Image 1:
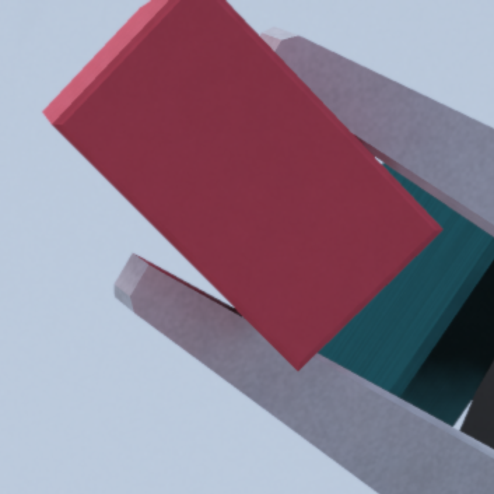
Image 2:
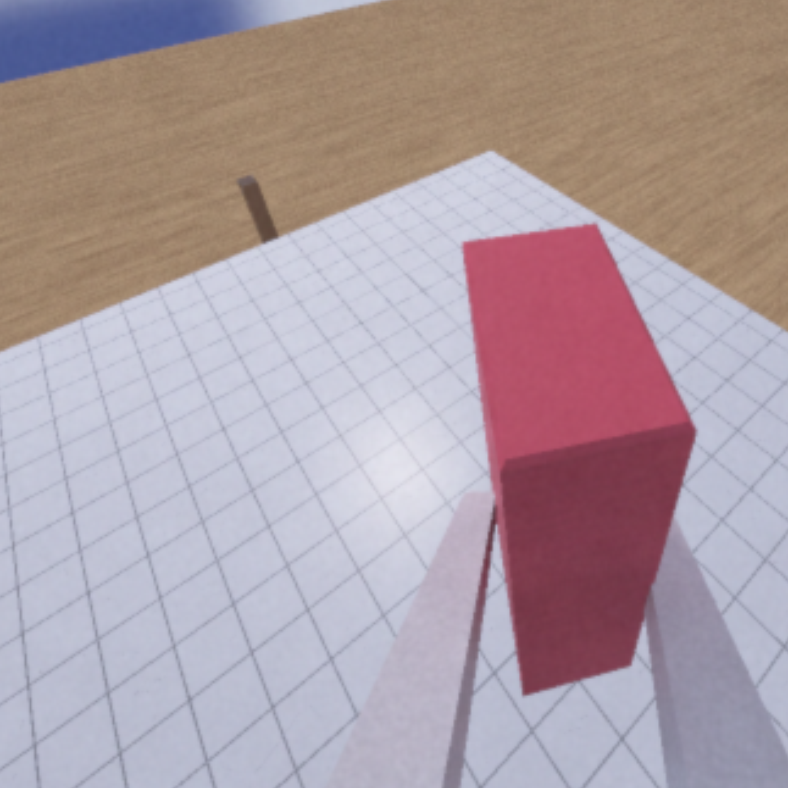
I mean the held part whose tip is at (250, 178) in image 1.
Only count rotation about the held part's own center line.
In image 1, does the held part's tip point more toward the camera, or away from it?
toward

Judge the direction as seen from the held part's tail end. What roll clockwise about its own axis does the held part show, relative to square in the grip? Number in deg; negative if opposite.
-14

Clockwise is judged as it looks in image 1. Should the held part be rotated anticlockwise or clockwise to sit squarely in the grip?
anticlockwise

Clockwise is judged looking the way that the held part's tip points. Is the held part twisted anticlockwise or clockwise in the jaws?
anticlockwise
